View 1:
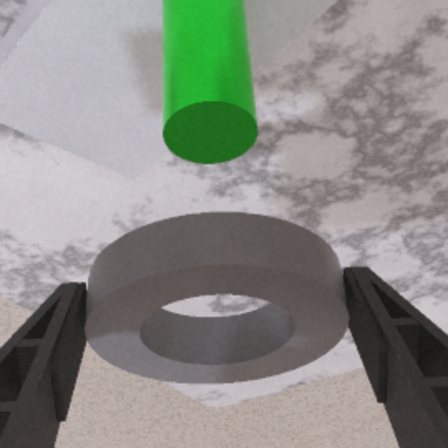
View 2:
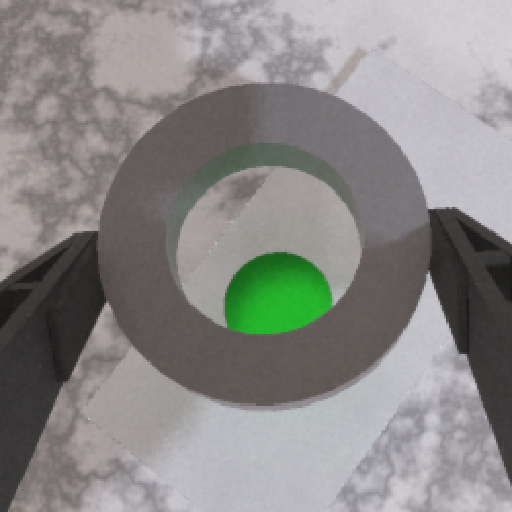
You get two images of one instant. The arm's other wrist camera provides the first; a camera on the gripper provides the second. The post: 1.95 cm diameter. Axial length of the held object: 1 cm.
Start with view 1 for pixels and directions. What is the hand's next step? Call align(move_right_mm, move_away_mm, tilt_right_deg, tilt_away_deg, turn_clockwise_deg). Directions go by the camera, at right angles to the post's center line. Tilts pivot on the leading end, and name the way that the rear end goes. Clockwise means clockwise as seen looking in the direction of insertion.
align(0.7, -1.3, 0, 0, 0)
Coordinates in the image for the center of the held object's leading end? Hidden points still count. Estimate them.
x=215, y=282
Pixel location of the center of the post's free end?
x=210, y=134
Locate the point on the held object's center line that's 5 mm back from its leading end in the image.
x=216, y=307
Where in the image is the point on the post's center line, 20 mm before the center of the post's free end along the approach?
x=215, y=214
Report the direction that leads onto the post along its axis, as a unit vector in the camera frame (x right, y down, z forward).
[-0.05, -0.79, 0.61]
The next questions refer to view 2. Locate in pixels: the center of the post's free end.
x=278, y=305
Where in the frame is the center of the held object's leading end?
x=269, y=252
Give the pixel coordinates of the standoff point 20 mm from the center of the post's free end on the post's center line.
x=271, y=282
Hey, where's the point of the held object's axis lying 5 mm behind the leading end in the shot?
x=266, y=244
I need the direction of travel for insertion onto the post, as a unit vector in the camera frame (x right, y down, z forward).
[0.01, 0.28, 0.96]
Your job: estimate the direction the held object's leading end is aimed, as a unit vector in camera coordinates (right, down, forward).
[0.00, 0.29, 0.96]
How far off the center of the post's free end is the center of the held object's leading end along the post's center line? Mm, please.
33.9 mm
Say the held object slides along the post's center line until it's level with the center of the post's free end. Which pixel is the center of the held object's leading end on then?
x=281, y=297
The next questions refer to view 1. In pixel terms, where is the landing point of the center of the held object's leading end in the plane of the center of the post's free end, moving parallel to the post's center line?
x=207, y=138
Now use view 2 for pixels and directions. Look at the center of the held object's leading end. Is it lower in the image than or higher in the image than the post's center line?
Higher
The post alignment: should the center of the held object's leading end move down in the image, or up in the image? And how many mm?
1.4 mm down
